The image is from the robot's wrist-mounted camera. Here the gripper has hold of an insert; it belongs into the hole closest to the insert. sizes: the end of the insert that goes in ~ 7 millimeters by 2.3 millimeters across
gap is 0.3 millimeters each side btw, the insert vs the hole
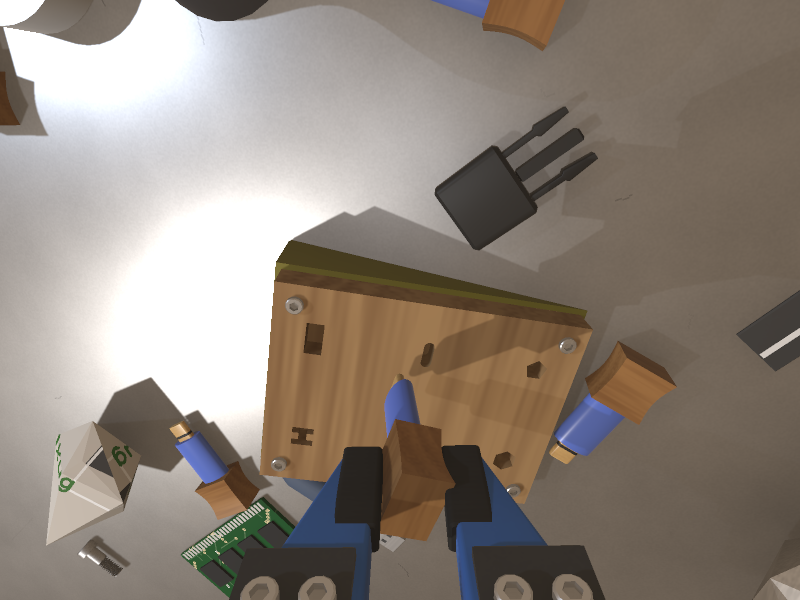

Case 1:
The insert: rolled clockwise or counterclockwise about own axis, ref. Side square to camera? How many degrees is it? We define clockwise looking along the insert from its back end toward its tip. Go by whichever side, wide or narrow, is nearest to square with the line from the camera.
26 degrees clockwise

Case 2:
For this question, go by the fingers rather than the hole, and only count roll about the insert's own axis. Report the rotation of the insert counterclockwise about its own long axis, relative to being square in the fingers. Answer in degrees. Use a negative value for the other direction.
-21

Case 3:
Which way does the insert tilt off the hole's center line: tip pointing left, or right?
left

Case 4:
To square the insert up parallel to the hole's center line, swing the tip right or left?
right

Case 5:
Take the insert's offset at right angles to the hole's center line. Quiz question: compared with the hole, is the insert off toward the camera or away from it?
Away from it

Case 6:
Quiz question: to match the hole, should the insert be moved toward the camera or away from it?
Toward it

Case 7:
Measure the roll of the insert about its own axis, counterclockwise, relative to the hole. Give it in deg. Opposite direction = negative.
-9

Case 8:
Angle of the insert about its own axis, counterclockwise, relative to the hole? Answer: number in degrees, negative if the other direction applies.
-9

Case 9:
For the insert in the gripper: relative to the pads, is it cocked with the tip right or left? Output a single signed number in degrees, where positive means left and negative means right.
+6

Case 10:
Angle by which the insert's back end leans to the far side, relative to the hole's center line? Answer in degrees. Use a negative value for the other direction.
+1

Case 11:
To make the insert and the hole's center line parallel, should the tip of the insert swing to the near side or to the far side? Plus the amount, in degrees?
1 degree to the far side

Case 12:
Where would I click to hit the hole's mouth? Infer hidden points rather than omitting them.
(427, 355)

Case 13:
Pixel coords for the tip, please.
(396, 384)

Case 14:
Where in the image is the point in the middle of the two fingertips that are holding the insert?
(411, 457)

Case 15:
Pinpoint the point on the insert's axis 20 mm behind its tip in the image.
(404, 435)

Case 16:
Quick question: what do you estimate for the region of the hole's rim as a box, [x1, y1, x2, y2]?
[420, 343, 434, 367]

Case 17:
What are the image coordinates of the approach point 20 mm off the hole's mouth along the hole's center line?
(435, 400)

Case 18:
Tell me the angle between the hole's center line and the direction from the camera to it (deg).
31

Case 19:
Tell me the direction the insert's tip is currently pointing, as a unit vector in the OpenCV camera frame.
[-0.08, -0.42, 0.90]

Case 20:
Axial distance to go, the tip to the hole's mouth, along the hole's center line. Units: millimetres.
4.7 mm

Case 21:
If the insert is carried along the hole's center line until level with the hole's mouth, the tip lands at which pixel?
(396, 374)
